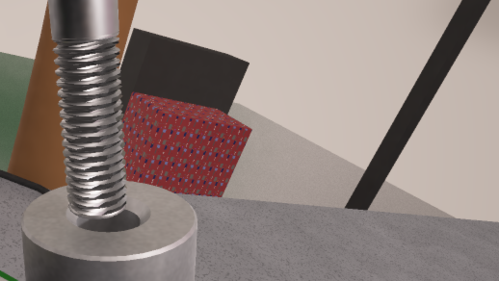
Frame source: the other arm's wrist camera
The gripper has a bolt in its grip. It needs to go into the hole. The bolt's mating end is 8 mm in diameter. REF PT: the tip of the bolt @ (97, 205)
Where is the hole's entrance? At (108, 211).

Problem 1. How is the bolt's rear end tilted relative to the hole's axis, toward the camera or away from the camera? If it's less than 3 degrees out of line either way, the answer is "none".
toward
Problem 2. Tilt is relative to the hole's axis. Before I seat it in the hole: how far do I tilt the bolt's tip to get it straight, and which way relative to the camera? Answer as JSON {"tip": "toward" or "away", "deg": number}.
{"tip": "toward", "deg": 3.6}
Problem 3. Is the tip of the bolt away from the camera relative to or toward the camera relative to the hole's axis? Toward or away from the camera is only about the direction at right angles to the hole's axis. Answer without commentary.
toward
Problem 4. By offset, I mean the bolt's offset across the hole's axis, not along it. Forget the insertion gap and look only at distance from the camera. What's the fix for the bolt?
Move it away from the camera.
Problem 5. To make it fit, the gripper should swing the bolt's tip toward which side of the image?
Left
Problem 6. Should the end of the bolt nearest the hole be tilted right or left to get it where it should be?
left
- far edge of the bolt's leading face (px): (97, 192)
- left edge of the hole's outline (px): (75, 212)
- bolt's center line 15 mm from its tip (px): (89, 96)
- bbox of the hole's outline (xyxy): [76, 198, 140, 226]
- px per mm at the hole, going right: 7.0
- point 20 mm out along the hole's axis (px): (105, 71)
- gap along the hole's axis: 3 mm
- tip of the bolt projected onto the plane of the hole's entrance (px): (98, 224)
